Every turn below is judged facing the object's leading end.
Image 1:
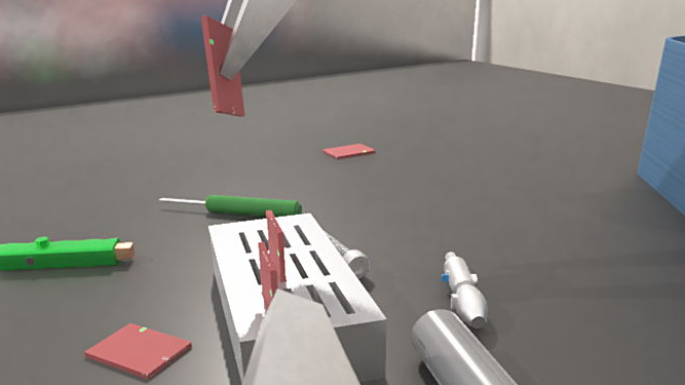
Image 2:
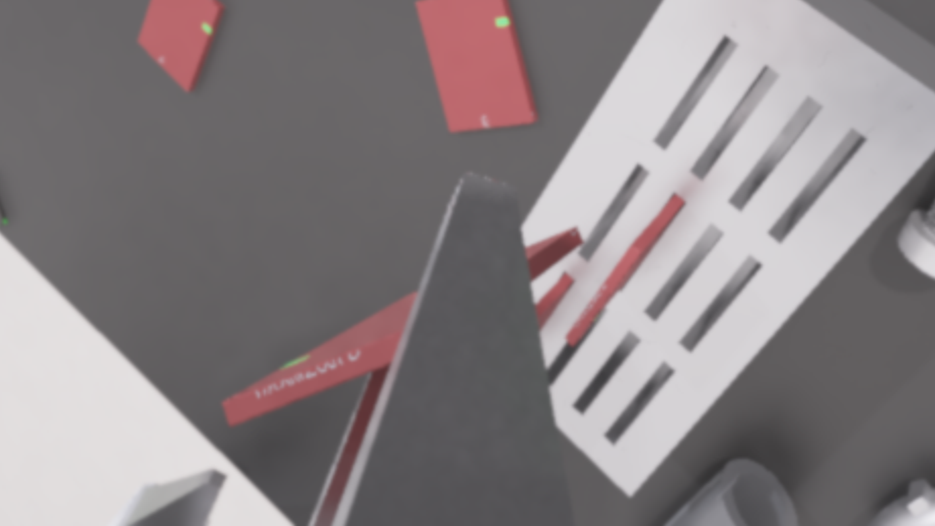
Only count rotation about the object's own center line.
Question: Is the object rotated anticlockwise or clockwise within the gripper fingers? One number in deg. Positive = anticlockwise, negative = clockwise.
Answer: 28.7

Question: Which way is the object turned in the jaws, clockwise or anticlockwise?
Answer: anticlockwise

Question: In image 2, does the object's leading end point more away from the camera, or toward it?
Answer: away
